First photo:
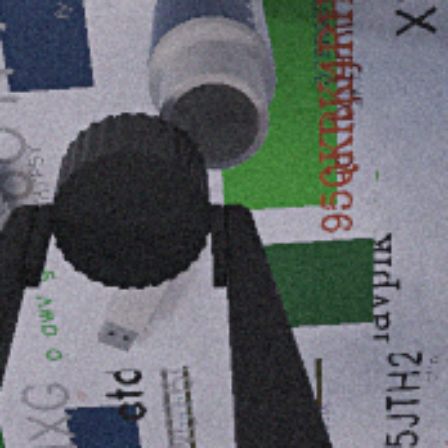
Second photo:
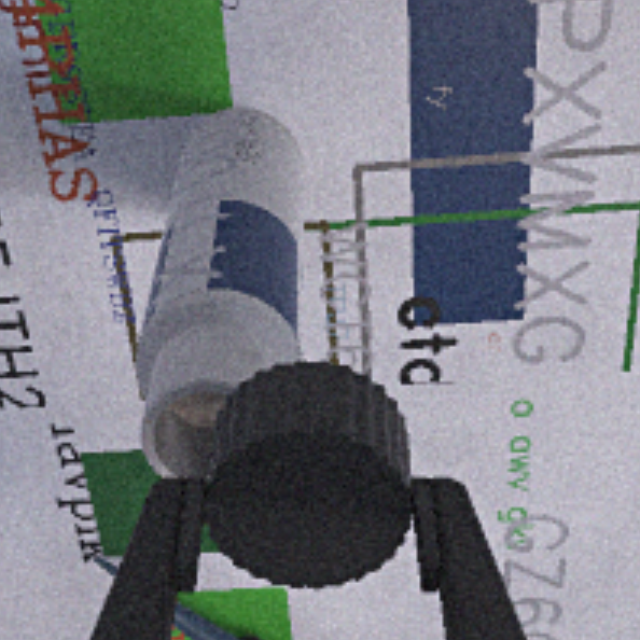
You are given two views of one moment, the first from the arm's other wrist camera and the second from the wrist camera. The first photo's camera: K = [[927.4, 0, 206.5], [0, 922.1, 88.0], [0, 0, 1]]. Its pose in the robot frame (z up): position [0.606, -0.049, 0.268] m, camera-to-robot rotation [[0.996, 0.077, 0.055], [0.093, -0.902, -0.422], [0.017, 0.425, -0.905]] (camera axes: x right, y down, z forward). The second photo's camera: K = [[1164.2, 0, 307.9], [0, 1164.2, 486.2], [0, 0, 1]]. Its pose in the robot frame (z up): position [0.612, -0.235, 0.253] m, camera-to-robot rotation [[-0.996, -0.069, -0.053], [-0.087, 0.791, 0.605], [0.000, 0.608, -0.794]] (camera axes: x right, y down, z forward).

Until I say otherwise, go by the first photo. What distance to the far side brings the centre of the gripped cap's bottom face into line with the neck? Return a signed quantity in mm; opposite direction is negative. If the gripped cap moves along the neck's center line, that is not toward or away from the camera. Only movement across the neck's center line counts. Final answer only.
-7.2

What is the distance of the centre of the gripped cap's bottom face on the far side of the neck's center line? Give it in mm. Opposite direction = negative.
+7.2
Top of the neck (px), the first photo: (214,123)
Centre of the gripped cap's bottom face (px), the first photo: (133,179)
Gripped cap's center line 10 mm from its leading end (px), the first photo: (132,205)
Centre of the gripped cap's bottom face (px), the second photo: (310,441)
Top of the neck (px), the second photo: (210,441)
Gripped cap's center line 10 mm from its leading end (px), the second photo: (308,486)
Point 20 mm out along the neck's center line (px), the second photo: (201,523)
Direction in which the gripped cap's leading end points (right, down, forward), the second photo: [0.02, -0.64, 0.77]
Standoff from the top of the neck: 9.7 mm
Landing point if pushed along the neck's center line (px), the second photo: (310,404)
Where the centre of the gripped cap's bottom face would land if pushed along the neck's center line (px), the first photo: (136,154)
